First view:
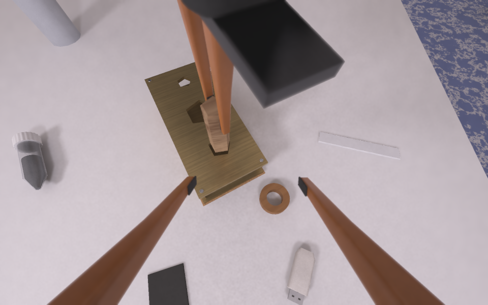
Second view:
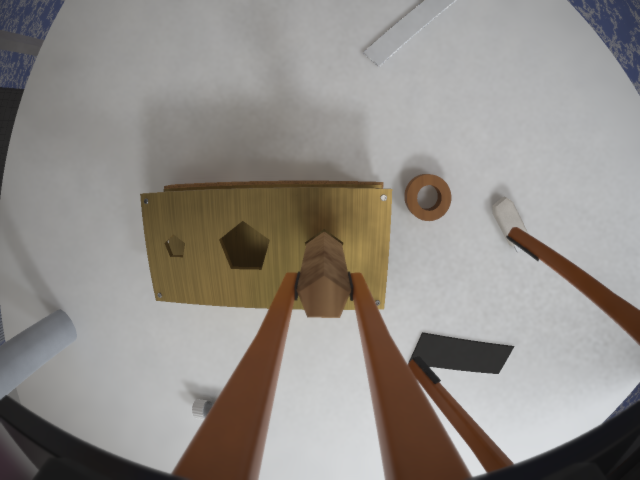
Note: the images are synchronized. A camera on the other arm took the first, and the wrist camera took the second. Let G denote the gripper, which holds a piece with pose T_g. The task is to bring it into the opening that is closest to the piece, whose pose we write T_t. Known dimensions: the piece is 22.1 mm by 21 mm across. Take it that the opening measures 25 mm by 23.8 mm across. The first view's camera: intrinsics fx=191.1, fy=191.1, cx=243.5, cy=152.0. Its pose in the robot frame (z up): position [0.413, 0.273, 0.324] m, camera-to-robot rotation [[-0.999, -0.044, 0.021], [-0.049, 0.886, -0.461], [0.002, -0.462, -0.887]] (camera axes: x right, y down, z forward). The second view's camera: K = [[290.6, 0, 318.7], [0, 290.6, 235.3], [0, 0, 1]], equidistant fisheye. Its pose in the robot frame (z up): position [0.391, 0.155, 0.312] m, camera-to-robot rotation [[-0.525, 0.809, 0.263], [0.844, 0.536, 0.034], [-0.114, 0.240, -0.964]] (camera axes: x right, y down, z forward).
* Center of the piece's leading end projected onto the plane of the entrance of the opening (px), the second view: (324, 247)
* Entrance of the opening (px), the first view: (219, 146)
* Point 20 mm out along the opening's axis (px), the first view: (218, 138)
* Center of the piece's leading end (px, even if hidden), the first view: (220, 144)
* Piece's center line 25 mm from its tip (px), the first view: (218, 133)
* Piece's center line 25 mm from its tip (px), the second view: (324, 262)
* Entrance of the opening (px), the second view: (324, 248)
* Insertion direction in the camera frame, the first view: [-0.05, 0.38, 0.92]
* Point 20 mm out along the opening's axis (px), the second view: (324, 258)
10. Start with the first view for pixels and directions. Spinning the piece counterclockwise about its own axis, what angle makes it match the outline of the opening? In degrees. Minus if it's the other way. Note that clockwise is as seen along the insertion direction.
0.0
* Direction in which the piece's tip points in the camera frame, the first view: [-0.05, 0.38, 0.92]
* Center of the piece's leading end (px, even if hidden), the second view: (324, 249)
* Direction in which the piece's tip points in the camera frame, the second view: [0.02, -0.24, 0.97]
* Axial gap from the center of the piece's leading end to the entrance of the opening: 4 mm
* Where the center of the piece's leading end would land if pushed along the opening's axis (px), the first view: (220, 145)
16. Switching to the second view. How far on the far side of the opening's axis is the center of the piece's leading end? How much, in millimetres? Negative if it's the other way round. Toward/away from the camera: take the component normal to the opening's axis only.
-1
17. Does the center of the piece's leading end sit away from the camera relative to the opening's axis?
No
